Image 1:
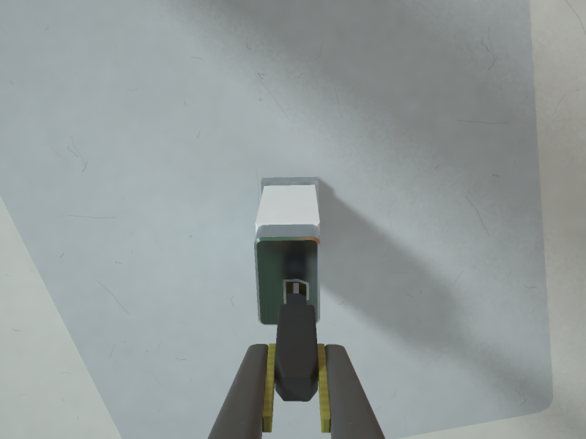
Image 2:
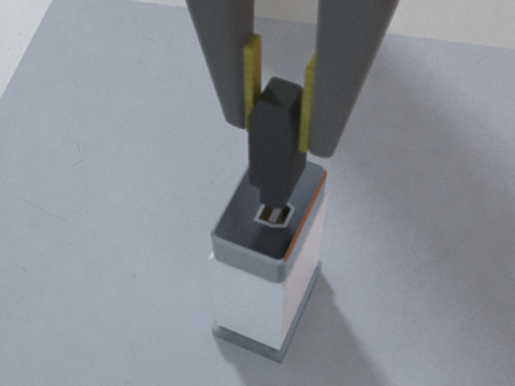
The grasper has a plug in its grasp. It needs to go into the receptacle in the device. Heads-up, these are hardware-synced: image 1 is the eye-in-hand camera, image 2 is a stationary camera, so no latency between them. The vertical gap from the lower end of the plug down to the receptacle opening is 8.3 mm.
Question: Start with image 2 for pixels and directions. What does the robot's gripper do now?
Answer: It's lined up and straight, so push it straight in.
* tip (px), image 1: (296,302)
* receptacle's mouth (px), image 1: (296,291)
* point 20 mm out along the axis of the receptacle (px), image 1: (296,319)
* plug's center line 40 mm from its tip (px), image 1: (296,373)
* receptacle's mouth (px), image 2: (275,212)
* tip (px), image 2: (276,197)
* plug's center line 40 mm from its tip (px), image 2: (279,110)
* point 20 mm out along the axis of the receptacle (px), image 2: (276,175)
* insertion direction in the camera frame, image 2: [0.00, 0.55, 0.84]
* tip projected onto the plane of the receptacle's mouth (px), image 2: (276,212)
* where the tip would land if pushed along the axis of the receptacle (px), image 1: (296,291)
